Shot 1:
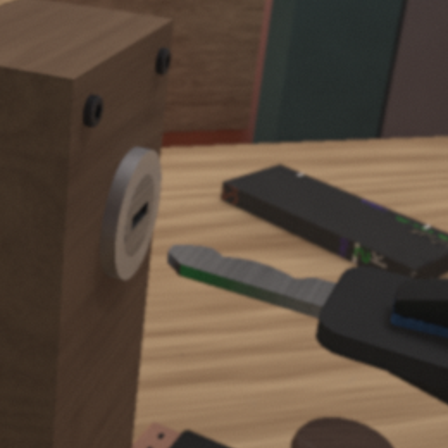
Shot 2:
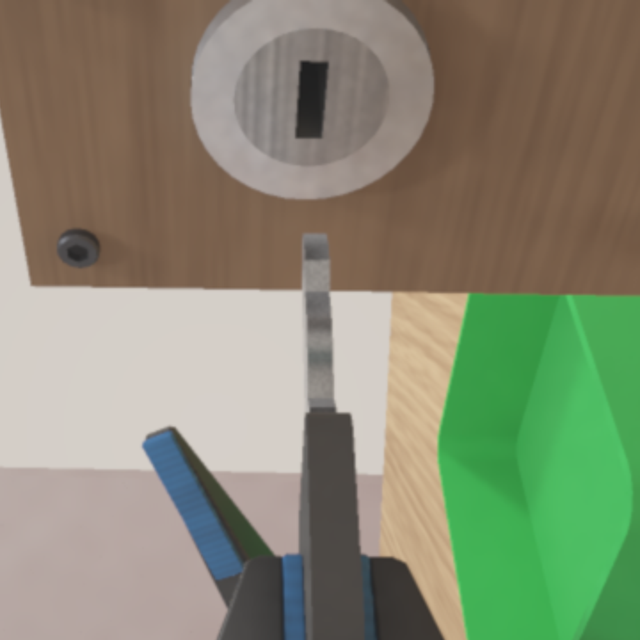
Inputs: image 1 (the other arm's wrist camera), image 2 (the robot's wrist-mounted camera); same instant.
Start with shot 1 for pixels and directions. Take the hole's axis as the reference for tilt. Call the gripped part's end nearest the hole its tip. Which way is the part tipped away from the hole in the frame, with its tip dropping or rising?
rising

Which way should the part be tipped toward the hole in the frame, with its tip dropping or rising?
dropping

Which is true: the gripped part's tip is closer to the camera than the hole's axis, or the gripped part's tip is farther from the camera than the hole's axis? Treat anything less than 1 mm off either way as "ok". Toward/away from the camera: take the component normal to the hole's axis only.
Closer

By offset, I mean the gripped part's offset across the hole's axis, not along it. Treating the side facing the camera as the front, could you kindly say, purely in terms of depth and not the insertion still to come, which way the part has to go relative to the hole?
Toward the back

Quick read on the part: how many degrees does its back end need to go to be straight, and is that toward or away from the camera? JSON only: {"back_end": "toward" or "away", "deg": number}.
{"back_end": "away", "deg": 5.2}

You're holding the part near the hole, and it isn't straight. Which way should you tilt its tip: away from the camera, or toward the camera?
toward

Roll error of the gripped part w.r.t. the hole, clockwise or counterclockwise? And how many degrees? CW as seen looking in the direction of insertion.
Counterclockwise, 1.8°

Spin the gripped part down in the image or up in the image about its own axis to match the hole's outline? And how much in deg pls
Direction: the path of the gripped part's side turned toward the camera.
Up, 1.8°
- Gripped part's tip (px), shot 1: (170, 253)
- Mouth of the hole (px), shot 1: (139, 215)
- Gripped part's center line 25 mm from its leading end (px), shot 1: (349, 306)
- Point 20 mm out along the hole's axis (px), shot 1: (270, 245)
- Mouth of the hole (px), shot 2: (311, 100)
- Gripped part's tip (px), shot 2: (314, 242)
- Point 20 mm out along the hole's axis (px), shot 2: (320, 258)
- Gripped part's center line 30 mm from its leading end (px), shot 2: (325, 559)
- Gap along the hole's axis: 8 mm
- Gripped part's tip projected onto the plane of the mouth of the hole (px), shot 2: (311, 186)
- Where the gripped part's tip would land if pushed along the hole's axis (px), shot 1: (118, 241)

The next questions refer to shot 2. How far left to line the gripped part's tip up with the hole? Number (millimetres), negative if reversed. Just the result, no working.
0
